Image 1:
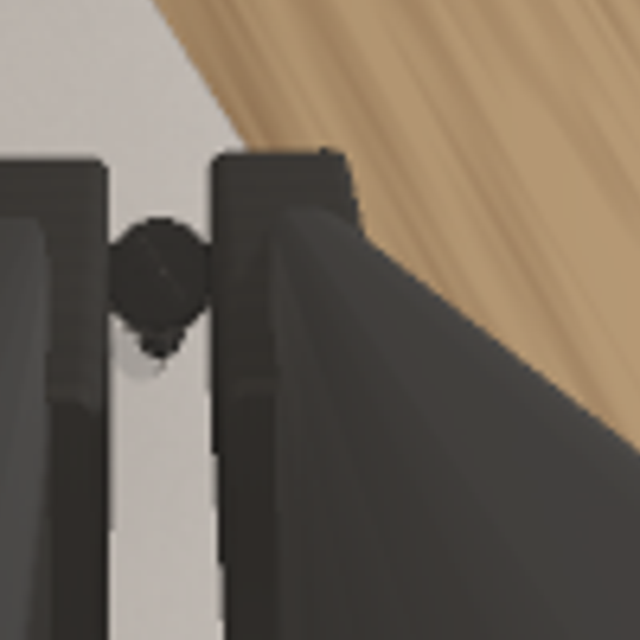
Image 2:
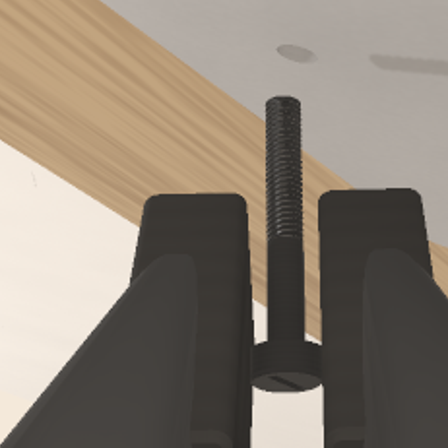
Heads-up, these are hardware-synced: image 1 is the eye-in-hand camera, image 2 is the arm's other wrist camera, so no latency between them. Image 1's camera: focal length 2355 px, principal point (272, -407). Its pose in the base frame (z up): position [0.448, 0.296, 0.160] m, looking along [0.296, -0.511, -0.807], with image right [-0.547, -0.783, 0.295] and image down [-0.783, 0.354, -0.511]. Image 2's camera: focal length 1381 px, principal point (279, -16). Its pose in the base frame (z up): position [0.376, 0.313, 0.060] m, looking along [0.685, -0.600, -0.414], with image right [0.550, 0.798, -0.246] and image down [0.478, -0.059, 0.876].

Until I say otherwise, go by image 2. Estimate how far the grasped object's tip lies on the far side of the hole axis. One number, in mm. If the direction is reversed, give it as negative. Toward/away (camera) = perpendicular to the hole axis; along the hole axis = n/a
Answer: 0

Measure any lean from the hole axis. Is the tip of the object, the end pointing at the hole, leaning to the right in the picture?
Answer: No

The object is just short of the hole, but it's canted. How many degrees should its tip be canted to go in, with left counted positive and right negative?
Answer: -14.0°

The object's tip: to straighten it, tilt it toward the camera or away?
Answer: Toward, by 9.0°.

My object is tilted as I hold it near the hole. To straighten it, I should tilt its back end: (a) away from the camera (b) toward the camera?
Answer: a

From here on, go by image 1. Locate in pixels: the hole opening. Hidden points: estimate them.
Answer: (140, 351)

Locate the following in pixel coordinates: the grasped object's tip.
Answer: (160, 333)

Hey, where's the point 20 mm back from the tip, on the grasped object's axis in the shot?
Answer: (159, 282)

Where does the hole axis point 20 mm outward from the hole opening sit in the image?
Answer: (231, 259)

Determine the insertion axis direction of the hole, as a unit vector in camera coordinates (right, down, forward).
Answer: [-0.30, 0.51, 0.81]

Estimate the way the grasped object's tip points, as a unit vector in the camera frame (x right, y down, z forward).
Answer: [-0.04, 0.42, 0.91]

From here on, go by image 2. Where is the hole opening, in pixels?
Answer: (297, 54)

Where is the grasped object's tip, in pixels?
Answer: (283, 103)

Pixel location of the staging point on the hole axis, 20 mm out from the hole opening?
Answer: (235, 285)

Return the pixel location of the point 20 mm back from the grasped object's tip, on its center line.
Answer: (286, 342)

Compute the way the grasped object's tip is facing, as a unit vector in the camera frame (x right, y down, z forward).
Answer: [-0.01, -0.84, 0.54]

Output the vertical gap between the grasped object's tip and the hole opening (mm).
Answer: 5 mm

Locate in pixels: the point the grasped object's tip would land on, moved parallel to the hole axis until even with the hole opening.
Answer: (296, 53)

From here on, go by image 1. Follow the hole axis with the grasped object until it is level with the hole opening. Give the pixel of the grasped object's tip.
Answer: (141, 352)
